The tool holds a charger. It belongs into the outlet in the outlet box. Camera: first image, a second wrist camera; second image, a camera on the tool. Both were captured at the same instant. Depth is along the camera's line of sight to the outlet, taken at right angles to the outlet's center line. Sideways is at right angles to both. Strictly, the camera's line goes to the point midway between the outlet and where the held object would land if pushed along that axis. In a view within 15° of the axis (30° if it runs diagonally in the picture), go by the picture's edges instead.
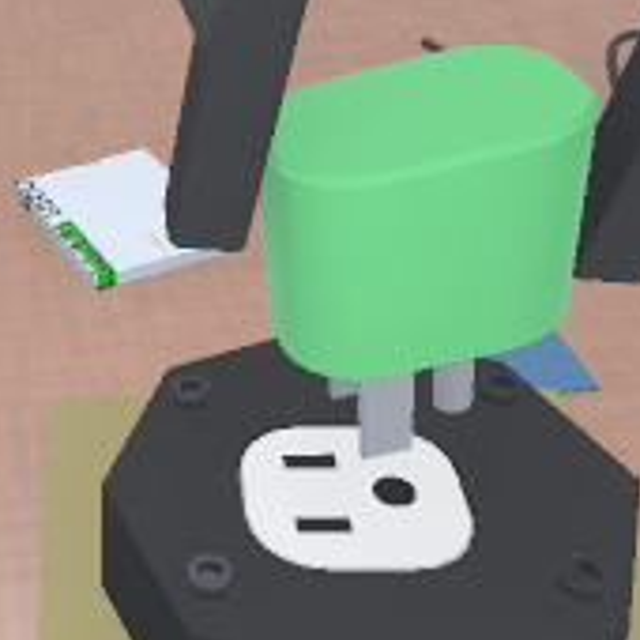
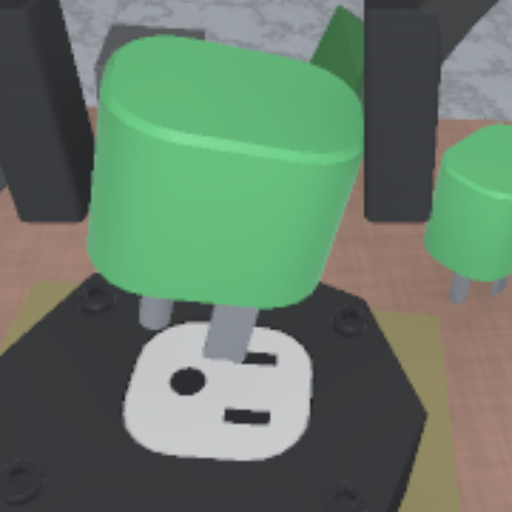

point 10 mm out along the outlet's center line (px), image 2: (222, 344)
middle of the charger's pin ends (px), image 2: (191, 323)
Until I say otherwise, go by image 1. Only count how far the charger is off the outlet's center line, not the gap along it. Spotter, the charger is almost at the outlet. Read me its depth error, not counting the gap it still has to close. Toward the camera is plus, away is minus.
-2.0 mm
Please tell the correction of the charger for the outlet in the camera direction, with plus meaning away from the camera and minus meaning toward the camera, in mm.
-2.0 mm
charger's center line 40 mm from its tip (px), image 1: (416, 140)
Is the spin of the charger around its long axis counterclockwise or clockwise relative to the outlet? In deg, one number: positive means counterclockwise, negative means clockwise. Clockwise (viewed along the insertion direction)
+8
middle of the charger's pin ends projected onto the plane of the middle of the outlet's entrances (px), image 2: (193, 383)
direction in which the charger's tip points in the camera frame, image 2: [-0.28, 0.76, 0.58]
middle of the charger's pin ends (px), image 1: (407, 413)
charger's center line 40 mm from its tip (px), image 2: (237, 117)
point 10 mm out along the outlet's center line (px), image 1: (364, 441)
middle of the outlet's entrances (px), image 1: (352, 491)
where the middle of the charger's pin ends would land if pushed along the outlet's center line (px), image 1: (387, 489)
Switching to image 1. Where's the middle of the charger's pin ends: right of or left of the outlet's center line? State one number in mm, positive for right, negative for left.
+4.5
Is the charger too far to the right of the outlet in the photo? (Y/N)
Y
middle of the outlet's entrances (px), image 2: (222, 384)
